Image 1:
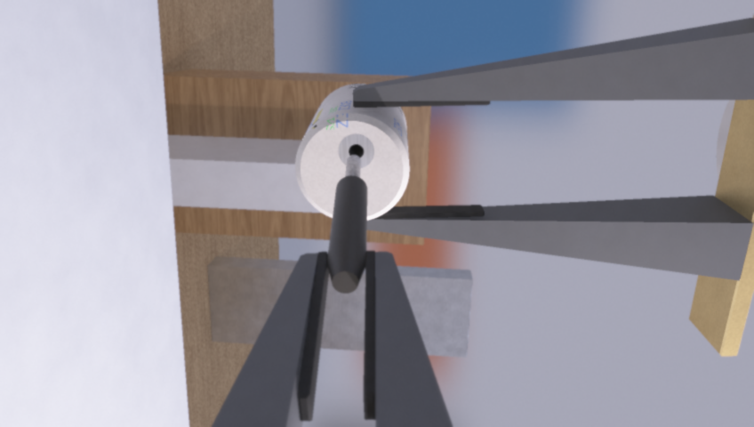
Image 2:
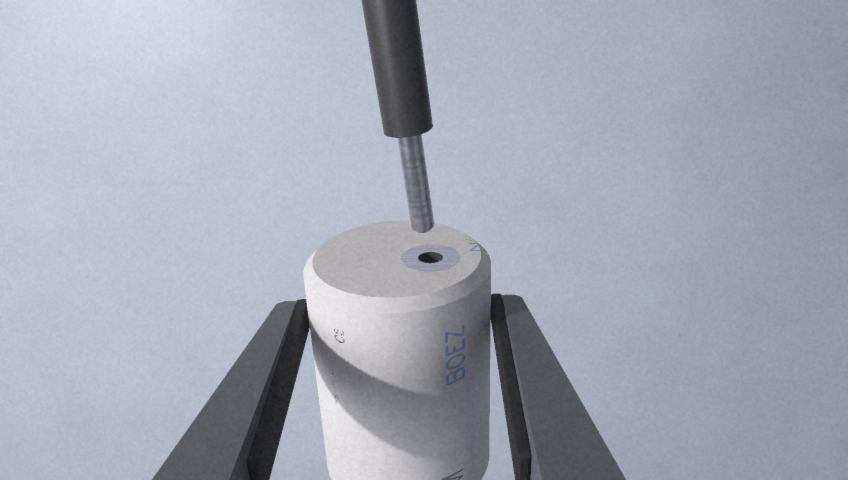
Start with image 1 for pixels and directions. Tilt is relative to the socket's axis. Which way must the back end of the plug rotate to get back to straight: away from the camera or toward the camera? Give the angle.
Toward the camera, 5.1°

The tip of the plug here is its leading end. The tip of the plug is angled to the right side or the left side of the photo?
It is angled to the left side.

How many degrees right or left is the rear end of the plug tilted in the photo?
3.1° right.

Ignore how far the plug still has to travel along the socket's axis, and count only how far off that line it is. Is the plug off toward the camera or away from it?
away

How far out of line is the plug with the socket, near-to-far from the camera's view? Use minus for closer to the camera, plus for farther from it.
+1.1 mm

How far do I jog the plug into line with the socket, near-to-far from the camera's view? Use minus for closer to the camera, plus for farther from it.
-1.1 mm
